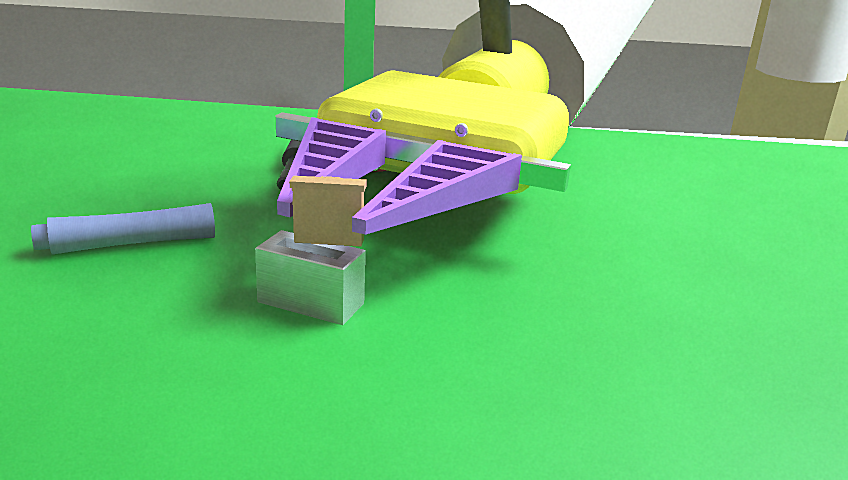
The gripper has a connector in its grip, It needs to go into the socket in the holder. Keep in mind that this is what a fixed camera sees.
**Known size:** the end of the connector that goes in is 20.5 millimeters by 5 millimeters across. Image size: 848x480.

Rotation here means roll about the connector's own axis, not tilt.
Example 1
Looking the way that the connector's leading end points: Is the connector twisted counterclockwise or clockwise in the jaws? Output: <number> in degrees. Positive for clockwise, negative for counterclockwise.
-18

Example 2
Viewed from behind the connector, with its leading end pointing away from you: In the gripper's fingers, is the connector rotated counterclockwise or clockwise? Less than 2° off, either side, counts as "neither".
Counterclockwise

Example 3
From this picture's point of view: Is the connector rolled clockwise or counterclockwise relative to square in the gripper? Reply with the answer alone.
Counterclockwise
